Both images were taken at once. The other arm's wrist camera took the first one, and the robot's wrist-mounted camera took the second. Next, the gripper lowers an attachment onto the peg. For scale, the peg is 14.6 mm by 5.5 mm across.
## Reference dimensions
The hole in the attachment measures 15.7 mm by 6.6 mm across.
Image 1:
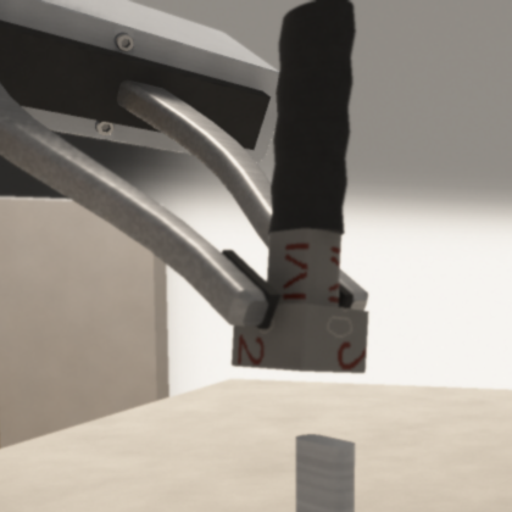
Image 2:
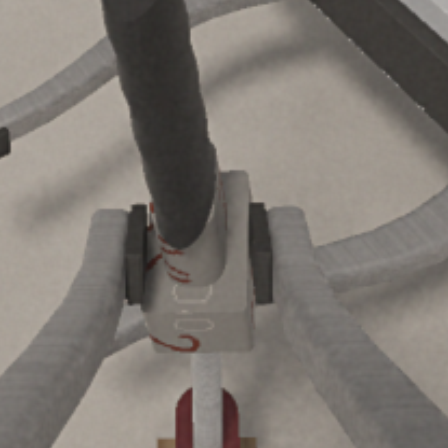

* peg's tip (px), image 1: [324, 440]
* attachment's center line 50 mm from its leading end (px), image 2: [161, 79]

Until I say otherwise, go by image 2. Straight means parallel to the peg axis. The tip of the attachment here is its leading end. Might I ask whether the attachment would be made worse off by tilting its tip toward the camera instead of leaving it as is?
No
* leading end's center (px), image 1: [297, 370]

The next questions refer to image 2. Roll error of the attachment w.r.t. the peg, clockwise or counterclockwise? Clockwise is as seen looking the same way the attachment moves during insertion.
clockwise

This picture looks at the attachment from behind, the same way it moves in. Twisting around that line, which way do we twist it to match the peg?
Counterclockwise.
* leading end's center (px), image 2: [206, 281]
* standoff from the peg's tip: 13.2 mm
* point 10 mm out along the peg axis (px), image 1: [325, 390]
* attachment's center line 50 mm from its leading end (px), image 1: [311, 122]
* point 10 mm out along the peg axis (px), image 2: [205, 249]

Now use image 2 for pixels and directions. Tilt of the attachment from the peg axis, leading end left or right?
right

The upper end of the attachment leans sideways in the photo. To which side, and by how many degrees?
Left, 6°

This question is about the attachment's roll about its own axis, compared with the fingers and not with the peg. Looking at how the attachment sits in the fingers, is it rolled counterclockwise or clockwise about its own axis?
clockwise
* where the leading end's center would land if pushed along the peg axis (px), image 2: [206, 326]

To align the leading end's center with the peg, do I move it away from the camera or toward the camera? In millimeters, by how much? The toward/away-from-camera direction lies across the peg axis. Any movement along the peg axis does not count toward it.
away, 8.2 mm
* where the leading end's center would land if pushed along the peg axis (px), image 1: [297, 434]
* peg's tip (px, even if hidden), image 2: [205, 283]
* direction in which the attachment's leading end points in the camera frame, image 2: [0.13, 0.72, 0.69]
